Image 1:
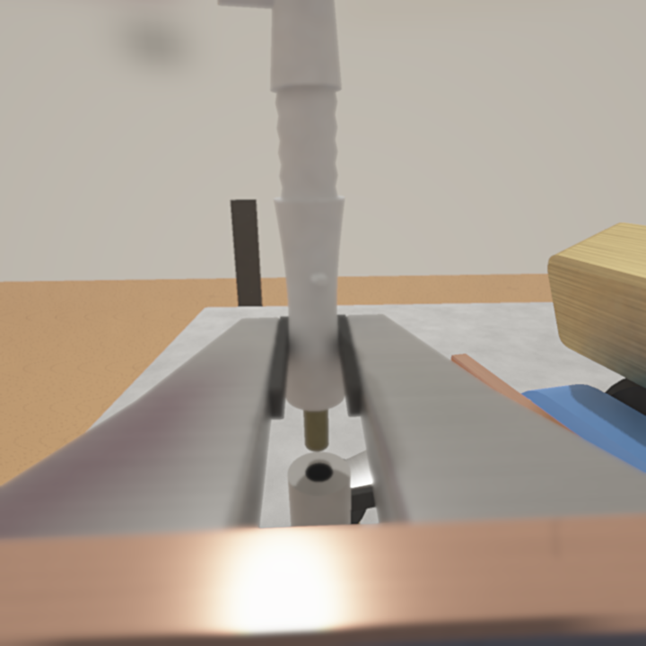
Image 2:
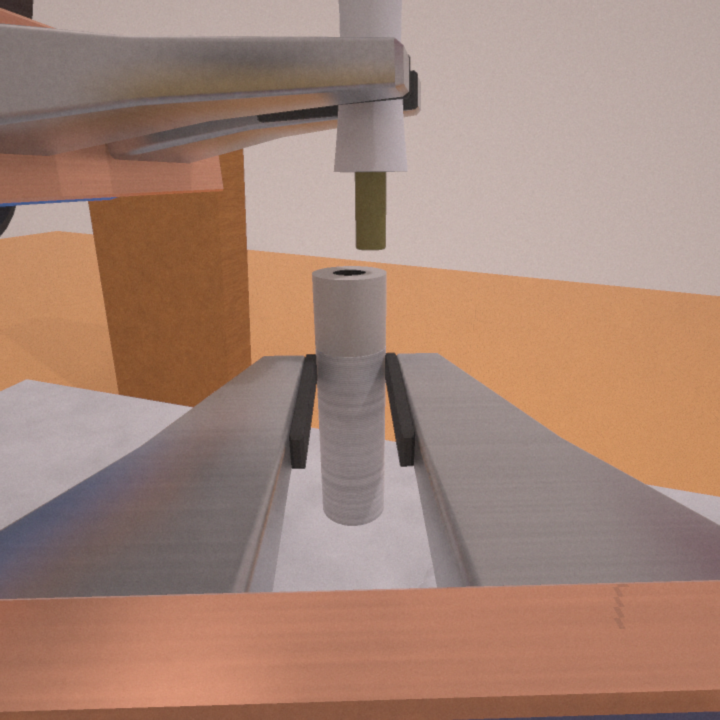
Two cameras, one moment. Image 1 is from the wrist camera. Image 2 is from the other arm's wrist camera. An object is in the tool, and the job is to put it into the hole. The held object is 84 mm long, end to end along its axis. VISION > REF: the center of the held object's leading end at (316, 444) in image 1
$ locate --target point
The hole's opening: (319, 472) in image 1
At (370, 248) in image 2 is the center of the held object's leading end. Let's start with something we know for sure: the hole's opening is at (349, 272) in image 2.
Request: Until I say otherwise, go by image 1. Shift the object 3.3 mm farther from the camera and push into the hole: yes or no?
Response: No. That move goes the wrong way. Move the object 3.3 mm closer to the camera. Then push it straight in.

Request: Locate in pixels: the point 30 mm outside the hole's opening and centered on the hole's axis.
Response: (314, 318)

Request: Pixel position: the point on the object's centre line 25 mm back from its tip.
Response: (313, 319)

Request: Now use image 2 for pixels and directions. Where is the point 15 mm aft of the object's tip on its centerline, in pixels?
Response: (370, 138)

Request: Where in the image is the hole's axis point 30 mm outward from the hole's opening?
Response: (345, 43)

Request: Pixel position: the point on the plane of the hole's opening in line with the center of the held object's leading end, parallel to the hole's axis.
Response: (370, 272)

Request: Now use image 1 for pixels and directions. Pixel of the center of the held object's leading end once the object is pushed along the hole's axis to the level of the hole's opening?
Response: (317, 460)

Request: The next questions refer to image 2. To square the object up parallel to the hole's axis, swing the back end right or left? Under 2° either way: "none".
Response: none

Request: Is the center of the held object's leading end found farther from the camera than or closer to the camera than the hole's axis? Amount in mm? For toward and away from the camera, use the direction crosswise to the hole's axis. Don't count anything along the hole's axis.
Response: 0.4 mm closer
